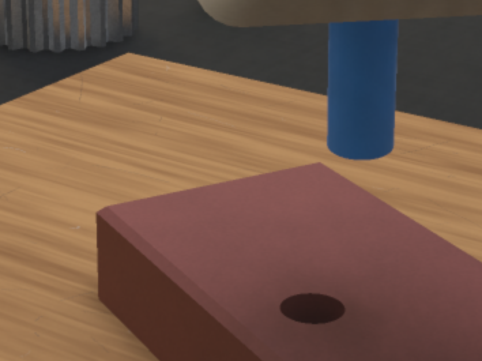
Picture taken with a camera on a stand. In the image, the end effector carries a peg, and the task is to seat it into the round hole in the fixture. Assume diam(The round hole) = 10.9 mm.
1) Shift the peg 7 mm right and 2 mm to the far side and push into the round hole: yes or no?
No. That move goes the wrong way. Swing the peg's rear end 6° to the far side, pivoting on its bottom. Shift the peg 7 mm left and 2 mm to the far side. Then push it straight in.
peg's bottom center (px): (360, 144)
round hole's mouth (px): (312, 308)
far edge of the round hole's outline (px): (313, 293)
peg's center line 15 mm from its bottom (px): (362, 58)
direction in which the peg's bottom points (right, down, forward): [0.03, 0.90, 0.44]
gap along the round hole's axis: 30 mm
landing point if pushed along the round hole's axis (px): (353, 316)
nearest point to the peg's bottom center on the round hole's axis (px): (317, 138)
